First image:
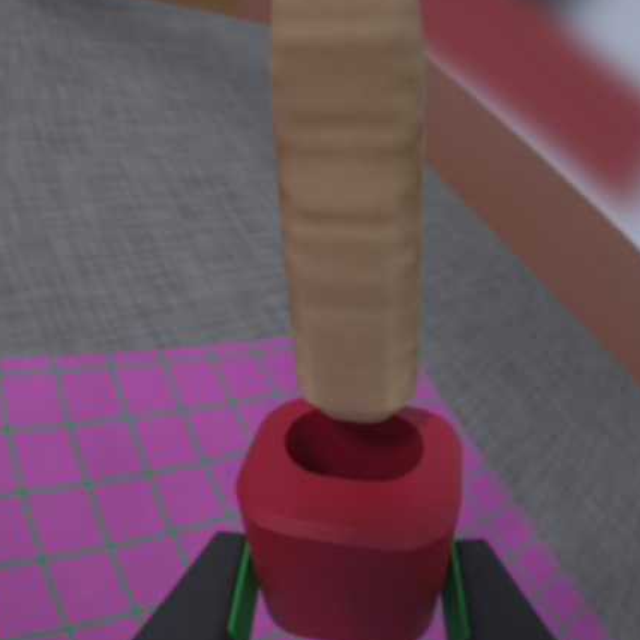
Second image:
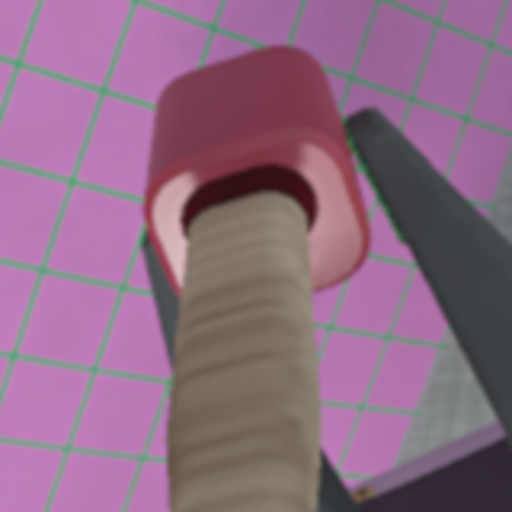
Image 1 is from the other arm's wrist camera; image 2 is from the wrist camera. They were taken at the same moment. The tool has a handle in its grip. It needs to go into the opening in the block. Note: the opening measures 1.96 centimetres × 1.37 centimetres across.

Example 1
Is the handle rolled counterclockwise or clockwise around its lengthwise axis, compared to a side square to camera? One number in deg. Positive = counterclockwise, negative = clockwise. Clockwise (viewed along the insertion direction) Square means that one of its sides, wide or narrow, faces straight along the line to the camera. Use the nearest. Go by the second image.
21

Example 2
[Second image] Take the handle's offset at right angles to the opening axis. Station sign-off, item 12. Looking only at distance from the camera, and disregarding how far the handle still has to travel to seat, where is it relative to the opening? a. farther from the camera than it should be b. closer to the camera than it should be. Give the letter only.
b

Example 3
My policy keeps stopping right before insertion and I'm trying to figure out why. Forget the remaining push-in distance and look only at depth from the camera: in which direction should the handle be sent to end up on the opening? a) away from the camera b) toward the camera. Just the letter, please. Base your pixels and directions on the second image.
a

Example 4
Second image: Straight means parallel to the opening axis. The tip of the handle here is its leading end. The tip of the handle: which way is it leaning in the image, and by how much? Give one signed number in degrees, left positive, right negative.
-2°

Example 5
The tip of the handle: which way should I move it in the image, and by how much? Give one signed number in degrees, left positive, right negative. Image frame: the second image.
2°

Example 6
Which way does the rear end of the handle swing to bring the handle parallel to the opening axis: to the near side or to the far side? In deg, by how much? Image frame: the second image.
1 degree to the near side

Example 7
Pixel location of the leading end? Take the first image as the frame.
(358, 406)

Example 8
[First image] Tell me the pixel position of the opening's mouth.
(353, 442)

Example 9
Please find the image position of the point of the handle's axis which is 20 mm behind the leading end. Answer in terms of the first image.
(353, 280)

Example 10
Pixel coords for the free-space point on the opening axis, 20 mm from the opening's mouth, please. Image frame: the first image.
(354, 327)

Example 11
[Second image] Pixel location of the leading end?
(247, 219)

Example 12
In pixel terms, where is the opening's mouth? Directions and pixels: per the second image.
(249, 214)

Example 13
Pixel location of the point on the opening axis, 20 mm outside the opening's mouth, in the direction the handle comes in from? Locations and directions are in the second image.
(253, 288)

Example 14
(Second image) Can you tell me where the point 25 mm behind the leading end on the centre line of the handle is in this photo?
(245, 321)

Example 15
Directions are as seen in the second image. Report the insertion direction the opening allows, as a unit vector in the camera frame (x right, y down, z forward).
[-0.06, -0.26, 0.96]

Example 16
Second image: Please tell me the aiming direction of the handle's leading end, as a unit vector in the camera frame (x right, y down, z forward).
[-0.02, -0.27, 0.96]

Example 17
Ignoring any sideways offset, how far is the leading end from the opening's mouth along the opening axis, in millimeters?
5.3 mm

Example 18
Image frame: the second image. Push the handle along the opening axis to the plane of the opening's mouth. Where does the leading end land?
(246, 202)

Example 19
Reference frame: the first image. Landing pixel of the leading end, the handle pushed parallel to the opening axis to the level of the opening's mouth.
(357, 432)
